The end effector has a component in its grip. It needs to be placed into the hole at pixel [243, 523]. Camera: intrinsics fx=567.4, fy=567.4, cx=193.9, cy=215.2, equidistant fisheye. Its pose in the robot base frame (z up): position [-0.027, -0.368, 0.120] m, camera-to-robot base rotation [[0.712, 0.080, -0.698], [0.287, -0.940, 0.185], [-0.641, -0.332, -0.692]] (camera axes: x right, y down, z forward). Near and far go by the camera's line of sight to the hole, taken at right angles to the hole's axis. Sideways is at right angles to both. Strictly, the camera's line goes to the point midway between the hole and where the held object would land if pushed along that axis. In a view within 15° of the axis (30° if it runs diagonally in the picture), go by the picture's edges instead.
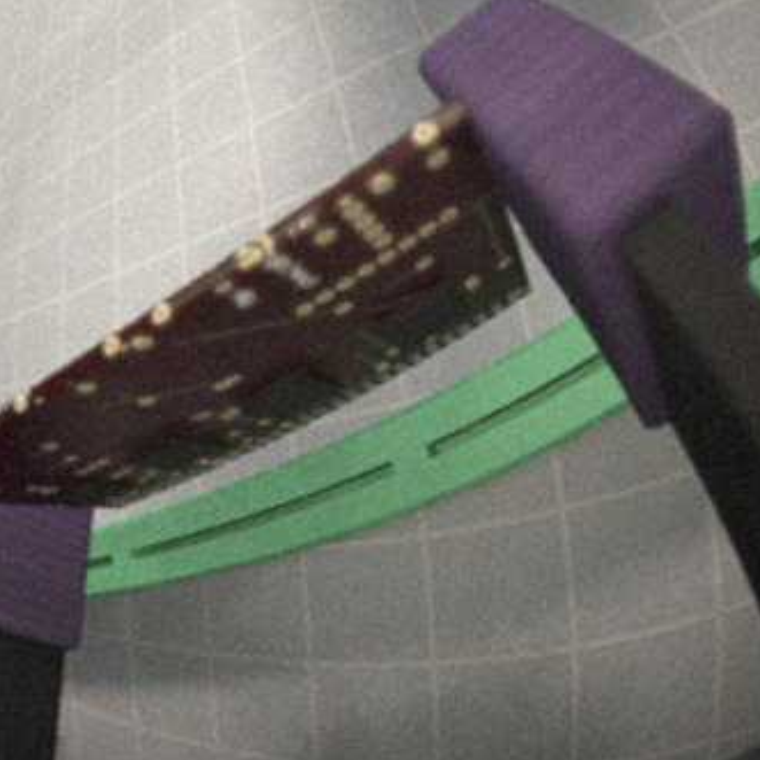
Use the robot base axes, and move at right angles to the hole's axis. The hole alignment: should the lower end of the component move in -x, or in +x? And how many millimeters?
20.6 mm -x
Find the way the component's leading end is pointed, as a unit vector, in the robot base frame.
[-0.05, -0.05, -1.00]
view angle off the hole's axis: 35.6°
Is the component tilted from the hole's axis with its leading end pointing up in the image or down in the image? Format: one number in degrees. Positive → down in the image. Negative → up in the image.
1.4
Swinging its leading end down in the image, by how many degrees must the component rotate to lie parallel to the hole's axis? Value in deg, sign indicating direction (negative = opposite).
-1.4
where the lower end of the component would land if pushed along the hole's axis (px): (387, 426)
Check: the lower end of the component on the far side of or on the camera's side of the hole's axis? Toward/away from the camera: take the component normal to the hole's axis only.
camera's side
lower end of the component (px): (300, 421)
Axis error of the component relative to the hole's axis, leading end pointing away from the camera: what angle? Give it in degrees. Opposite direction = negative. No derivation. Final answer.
3.5
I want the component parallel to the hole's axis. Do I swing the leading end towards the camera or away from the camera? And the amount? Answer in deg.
3.5° towards
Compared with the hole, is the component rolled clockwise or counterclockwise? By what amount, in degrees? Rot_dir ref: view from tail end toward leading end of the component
3.4° counterclockwise
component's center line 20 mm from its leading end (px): (201, 403)
